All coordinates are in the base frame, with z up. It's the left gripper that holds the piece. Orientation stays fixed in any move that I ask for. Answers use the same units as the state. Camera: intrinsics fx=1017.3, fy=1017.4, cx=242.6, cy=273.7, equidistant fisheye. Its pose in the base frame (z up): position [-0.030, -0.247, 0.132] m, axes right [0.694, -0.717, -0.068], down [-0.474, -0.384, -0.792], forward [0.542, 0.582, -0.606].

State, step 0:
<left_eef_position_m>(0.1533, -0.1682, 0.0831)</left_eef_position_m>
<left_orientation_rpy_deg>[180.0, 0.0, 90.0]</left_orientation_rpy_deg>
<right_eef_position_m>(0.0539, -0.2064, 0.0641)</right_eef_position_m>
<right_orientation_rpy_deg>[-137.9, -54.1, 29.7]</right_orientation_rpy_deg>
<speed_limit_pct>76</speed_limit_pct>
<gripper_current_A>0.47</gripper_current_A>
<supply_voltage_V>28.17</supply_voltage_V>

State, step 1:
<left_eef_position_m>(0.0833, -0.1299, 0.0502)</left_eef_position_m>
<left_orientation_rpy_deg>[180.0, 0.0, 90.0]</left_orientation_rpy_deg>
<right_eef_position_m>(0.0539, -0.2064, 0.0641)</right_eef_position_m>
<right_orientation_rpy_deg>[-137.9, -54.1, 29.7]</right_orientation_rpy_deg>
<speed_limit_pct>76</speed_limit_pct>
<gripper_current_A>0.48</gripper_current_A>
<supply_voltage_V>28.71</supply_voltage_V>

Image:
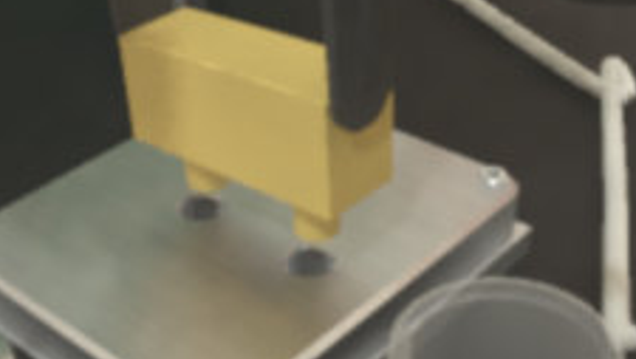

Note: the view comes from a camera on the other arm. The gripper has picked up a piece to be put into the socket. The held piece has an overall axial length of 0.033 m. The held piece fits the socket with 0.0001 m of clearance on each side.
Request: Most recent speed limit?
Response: 76%
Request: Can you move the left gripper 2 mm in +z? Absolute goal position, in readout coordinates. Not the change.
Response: (0.0833, -0.1299, 0.0522)
